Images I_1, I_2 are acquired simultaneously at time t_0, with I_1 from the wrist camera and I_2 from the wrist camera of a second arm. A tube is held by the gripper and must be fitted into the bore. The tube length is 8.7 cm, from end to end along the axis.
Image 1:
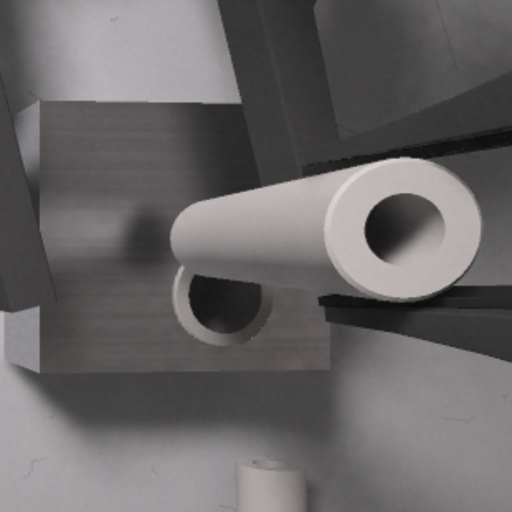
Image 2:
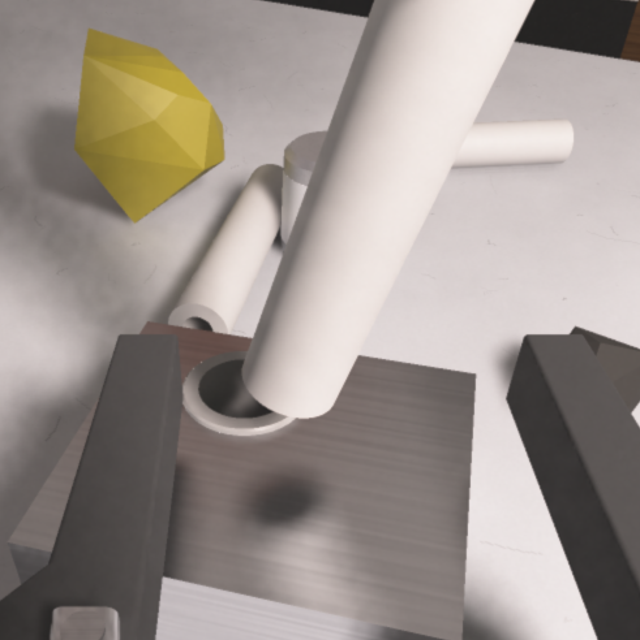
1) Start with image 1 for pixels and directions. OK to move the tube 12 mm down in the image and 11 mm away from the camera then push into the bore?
Not yet. Swing the tube's rear end 15° away from the camera, pivoting on its tip. Then make that move, and guide it straight in.
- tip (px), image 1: (210, 238)
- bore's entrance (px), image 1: (225, 295)
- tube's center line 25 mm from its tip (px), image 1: (244, 236)
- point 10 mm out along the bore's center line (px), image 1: (250, 297)
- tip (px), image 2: (289, 381)
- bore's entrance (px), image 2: (244, 387)
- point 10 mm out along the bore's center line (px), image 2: (244, 345)
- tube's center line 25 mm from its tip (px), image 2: (342, 256)
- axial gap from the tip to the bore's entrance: 14 mm
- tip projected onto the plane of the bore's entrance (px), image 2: (286, 442)
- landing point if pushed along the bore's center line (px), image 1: (178, 240)

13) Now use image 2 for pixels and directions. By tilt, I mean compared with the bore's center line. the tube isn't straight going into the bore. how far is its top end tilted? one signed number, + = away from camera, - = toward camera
-3°
